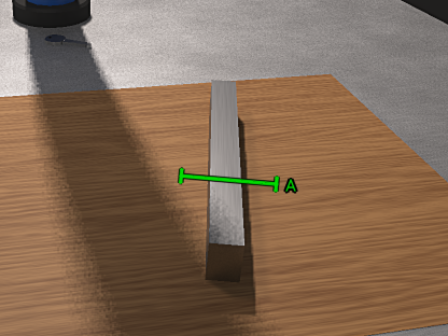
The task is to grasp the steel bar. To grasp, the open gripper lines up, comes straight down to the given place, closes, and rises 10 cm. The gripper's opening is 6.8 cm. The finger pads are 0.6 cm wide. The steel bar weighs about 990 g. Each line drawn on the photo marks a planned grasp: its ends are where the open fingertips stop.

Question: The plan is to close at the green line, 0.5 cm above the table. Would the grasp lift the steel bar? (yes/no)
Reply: yes
